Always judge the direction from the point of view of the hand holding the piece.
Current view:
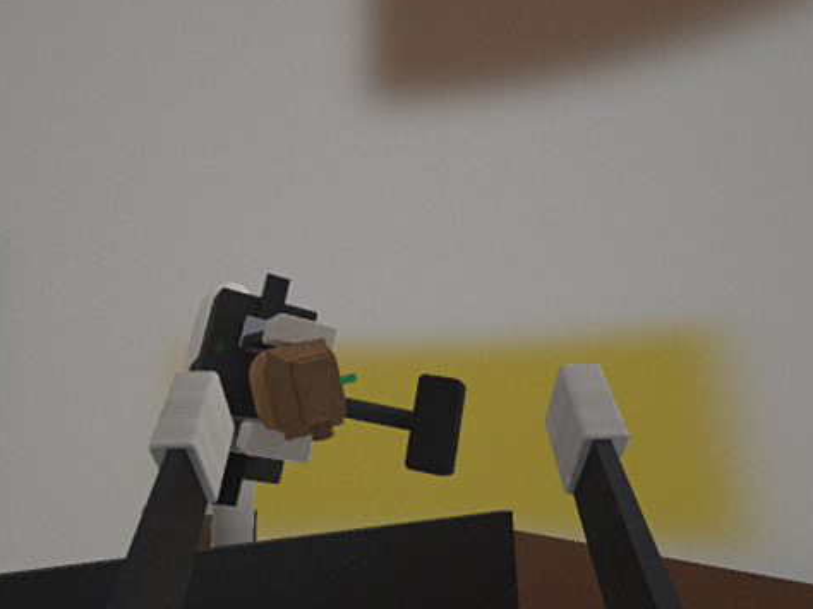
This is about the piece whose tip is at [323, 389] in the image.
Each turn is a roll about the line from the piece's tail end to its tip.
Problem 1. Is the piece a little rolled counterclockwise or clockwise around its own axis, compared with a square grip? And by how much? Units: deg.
clockwise, 26°
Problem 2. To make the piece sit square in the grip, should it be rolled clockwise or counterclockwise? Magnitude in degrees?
counterclockwise, 26°
